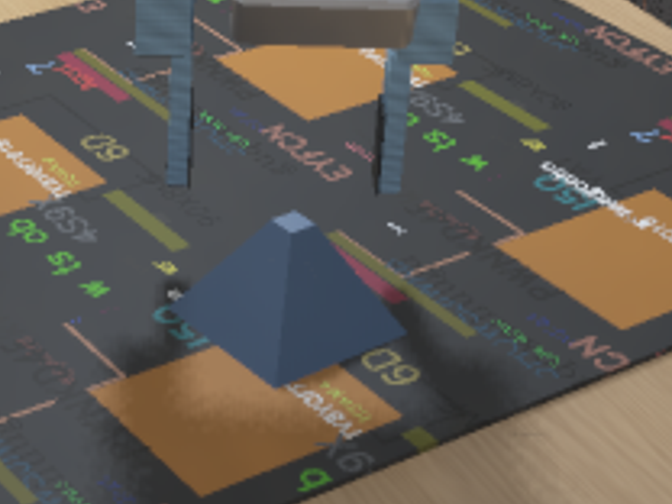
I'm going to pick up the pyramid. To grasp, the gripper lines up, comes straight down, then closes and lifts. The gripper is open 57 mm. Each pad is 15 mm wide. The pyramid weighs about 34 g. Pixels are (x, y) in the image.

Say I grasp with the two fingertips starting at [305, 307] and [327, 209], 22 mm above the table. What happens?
It slips out of the fingers as they lift.
